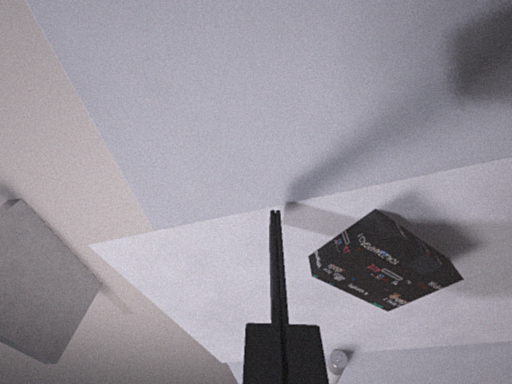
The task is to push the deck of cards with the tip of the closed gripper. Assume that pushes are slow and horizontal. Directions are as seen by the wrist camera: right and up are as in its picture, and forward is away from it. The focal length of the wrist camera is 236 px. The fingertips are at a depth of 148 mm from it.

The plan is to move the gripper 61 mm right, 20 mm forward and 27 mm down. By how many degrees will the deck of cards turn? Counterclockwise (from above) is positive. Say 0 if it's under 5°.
0
